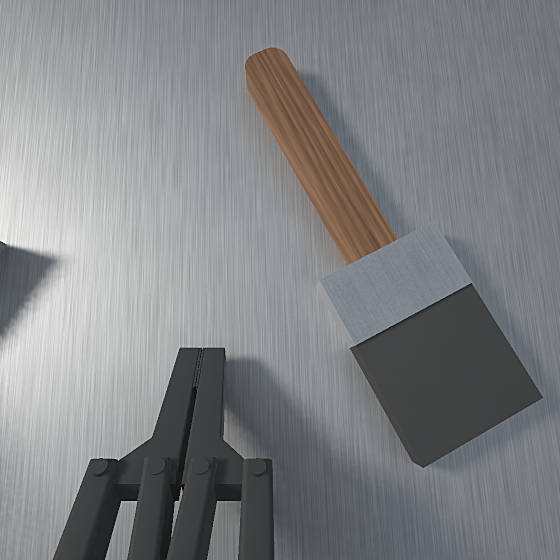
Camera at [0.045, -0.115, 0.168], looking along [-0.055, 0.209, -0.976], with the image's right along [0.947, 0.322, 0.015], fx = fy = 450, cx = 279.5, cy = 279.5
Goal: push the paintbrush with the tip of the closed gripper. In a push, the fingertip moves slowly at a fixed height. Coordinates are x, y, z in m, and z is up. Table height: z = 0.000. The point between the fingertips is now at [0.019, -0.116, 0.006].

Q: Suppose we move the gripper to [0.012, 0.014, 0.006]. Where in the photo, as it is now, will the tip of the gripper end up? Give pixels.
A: [297, 51]

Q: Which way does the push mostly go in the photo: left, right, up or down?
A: up

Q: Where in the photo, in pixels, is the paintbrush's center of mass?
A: [380, 265]

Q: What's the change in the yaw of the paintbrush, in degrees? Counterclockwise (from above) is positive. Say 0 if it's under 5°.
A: -15
